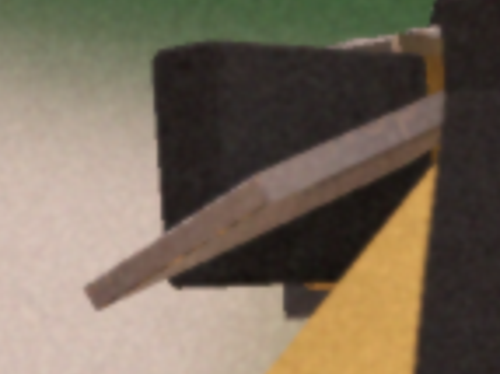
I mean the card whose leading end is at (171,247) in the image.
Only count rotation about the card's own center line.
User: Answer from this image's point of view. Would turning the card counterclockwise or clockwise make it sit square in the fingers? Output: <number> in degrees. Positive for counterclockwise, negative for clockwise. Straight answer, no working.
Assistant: -16.3
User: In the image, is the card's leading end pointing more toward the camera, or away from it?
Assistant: toward
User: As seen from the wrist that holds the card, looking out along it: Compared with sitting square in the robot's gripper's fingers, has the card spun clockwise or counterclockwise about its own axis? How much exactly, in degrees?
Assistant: clockwise, 16.3 deg
